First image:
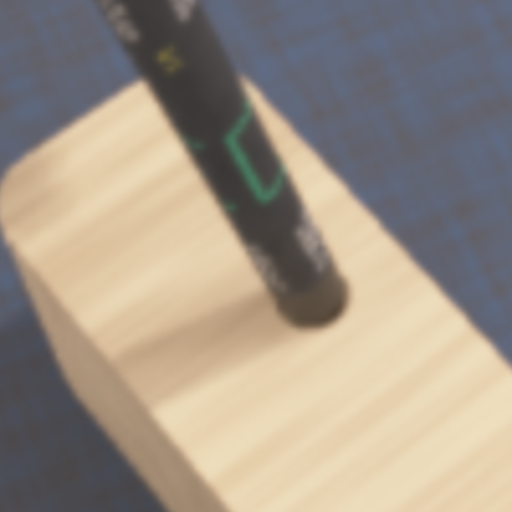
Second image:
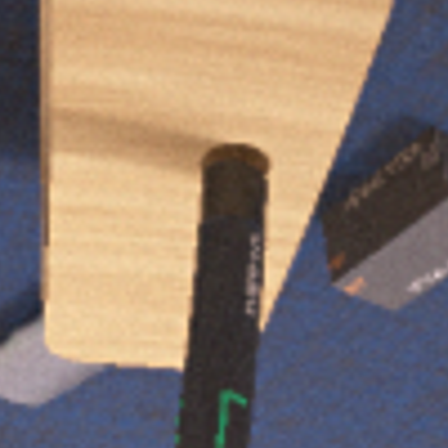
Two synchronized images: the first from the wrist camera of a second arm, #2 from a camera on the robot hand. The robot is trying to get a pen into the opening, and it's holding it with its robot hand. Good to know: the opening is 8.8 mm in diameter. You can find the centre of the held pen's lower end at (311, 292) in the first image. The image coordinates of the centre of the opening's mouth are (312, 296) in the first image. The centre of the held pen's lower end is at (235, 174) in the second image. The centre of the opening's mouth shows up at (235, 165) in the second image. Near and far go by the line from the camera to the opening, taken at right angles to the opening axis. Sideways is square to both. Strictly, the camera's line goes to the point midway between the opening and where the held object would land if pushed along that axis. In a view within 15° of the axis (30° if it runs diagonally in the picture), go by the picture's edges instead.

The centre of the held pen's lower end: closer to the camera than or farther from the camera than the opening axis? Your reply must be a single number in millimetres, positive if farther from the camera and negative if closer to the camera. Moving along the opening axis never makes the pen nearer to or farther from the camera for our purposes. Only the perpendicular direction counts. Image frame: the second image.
0.1

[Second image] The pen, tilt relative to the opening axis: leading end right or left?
right

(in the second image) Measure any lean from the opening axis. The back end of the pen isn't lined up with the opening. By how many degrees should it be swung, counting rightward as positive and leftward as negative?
+8.4°

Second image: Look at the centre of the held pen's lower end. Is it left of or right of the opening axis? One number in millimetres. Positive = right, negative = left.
-0.2

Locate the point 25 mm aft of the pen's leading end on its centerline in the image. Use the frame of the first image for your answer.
(261, 202)

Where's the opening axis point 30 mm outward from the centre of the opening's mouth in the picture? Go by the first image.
(283, 160)

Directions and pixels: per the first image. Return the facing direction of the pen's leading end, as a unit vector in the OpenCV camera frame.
[0.14, 0.45, 0.88]

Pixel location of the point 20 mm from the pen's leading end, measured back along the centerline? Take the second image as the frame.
(226, 309)

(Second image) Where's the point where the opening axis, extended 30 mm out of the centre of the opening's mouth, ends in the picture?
(258, 377)

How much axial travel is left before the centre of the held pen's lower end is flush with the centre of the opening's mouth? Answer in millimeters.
1.5 mm

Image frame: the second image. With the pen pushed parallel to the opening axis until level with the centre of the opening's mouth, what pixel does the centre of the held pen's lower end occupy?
(234, 165)

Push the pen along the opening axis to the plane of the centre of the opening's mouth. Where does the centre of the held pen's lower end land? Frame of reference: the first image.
(312, 298)

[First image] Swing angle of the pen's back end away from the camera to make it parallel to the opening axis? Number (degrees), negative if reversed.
4.5

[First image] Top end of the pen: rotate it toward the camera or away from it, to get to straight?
Away
